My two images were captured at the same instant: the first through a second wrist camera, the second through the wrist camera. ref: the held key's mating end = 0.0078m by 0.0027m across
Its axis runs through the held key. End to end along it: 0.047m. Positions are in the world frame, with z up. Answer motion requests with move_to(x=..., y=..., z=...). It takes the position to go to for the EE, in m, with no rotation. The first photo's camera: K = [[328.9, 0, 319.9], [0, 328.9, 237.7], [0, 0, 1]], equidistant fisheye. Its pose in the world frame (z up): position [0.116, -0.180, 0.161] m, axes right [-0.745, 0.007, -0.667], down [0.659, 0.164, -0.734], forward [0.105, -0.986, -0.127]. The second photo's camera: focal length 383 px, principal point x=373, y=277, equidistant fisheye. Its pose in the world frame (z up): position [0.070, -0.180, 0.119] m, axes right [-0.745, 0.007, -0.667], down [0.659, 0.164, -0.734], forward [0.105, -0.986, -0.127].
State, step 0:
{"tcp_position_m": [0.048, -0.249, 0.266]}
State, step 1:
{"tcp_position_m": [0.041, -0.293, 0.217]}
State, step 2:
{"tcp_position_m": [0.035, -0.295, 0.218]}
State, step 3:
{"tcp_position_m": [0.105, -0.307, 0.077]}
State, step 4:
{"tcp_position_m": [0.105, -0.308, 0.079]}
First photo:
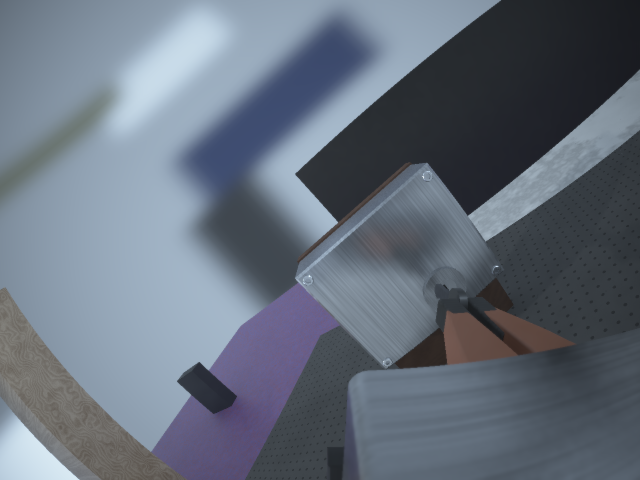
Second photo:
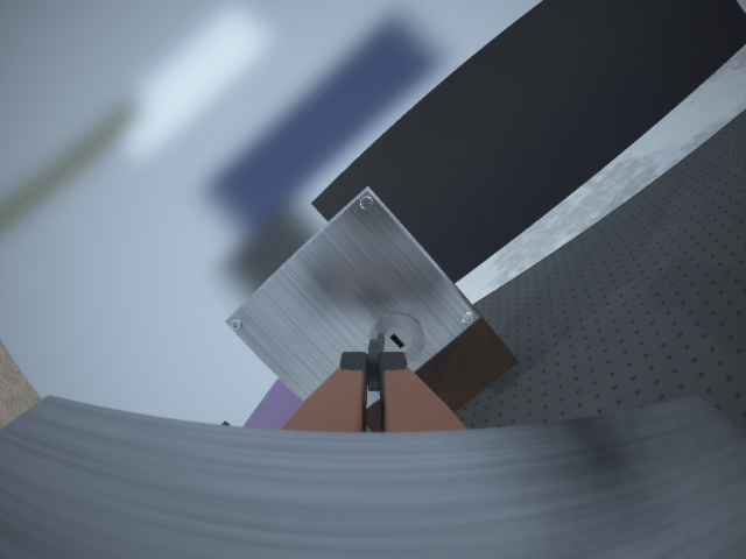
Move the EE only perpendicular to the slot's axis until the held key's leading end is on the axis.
move_to(x=0.101, y=-0.308, z=0.072)

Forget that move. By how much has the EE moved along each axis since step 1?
[0.064, -0.015, -0.138]

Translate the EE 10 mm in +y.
move_to(x=0.105, y=-0.298, z=0.079)
